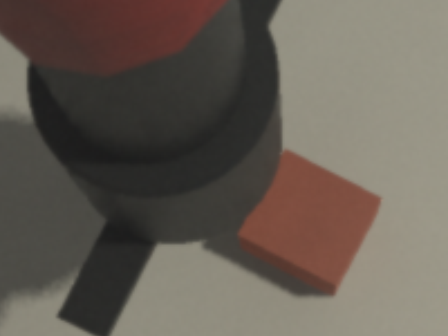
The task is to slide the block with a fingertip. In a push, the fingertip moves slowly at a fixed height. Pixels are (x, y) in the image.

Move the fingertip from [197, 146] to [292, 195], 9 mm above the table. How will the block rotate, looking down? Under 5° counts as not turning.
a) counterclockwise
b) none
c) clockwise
c

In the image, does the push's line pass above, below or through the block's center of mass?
Above it
